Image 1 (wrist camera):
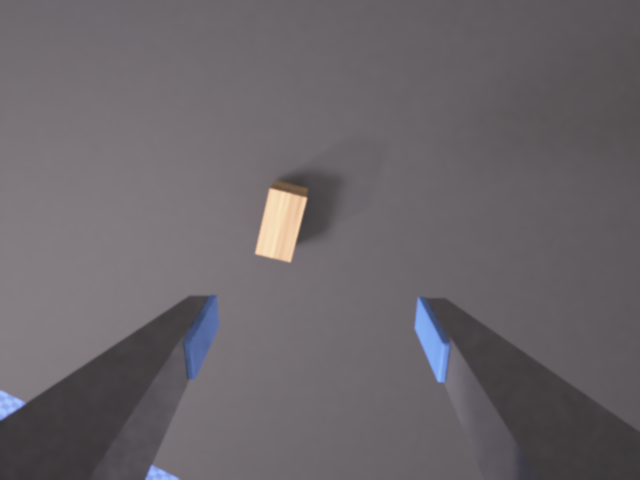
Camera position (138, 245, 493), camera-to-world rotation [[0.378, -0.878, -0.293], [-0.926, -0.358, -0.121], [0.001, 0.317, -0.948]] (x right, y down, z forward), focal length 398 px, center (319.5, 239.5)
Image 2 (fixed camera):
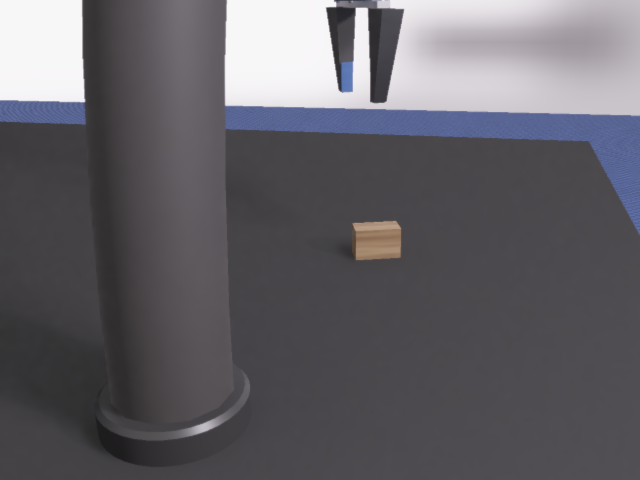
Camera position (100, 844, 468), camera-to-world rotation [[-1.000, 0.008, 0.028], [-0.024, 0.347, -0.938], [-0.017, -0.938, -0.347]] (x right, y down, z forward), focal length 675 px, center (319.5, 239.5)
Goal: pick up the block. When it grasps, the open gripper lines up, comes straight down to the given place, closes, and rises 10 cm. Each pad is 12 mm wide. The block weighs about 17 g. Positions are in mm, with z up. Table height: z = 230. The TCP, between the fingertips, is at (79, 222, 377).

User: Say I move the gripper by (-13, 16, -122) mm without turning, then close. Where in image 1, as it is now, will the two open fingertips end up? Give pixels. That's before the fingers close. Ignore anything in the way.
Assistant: (235, 224) and (339, 225)

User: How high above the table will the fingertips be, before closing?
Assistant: 25 mm

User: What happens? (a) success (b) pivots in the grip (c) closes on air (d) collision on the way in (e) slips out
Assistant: a
